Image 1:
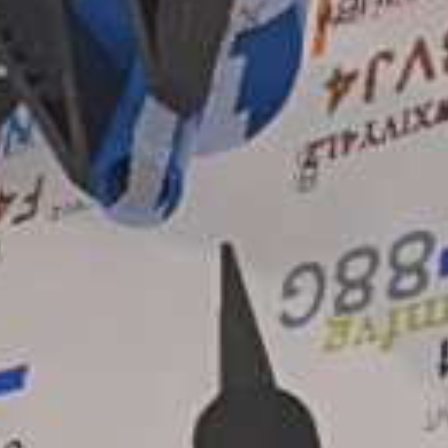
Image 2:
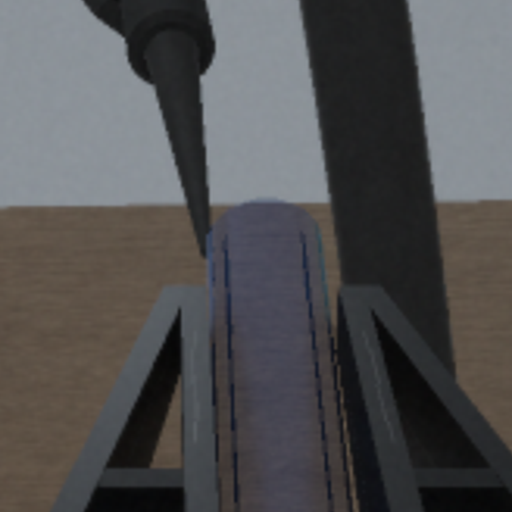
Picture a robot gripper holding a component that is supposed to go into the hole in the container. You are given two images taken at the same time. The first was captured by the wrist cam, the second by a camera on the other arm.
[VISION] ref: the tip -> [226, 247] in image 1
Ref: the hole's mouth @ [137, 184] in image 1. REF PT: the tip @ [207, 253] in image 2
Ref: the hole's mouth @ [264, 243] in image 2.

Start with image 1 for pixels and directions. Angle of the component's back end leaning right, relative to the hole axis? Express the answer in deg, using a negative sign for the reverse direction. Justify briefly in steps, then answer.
Tip at [226, 247]
30 mm back along its center line: [246, 383]
If it were straight, that would be at [201, 382]
The difference has a component of 44.4 px right
At about 12.18 px/mm, that's 44.4 / 12.18 = 3.6 mm
Its back end leans asin(3.6 / 30) = 7° that way, so its tip points left
Answer: 7
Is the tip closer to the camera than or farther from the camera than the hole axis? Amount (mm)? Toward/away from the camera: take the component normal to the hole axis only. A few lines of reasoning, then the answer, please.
Image 1: tip at [226, 247], hole at [137, 184]
Image 2: tip at [207, 253], hole at [264, 243]
Let g be the gap along the axis, d the offset away from image 1's camera, and s the offset to the right in image 1
s ≈ 10.1 mm
In image 1 it looks 2.9 mm out along the axis: 0.36 g + 0.93 d - 0.07 s = 2.9
In image 2 it looks -0.5 mm out along the axis: 0.64 g - 0.4 d - 0.66 s = -0.5
Solving: g = 9.7 mm, d = 0.1 mm
Answer: Farther, 0.1 mm
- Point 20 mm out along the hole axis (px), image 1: [112, 259]
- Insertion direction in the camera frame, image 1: [0.10, -0.42, 0.90]
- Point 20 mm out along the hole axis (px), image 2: [254, 103]
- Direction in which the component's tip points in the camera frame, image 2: [0.08, 0.51, -0.86]
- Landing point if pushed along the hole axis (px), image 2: [209, 327]
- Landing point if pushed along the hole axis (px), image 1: [233, 211]
